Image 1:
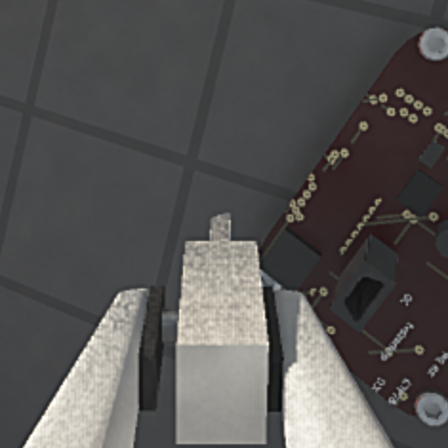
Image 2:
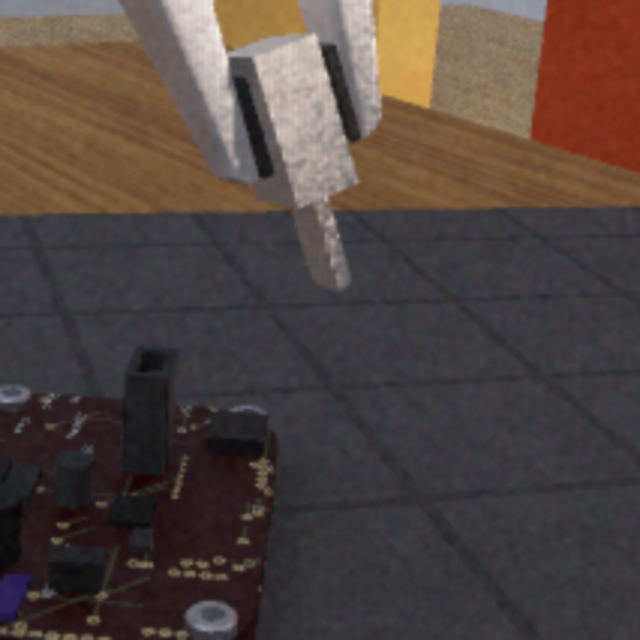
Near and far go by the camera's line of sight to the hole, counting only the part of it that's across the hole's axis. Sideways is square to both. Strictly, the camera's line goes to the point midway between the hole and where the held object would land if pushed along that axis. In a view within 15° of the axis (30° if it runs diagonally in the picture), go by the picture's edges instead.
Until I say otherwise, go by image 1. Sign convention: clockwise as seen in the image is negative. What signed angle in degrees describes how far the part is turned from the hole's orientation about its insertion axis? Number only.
31

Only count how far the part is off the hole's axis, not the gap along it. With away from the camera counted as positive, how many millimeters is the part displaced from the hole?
-2.5 mm

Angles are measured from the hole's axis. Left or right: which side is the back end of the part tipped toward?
Right

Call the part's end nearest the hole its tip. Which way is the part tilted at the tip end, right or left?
Left

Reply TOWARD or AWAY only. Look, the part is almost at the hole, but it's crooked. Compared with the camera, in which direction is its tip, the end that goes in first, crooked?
TOWARD

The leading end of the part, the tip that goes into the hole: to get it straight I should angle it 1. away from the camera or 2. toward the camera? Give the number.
1

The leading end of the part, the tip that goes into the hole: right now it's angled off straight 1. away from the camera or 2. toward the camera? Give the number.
2

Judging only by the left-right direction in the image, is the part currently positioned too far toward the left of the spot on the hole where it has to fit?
Yes

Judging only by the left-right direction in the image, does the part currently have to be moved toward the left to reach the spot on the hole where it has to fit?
No

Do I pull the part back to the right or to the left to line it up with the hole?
right
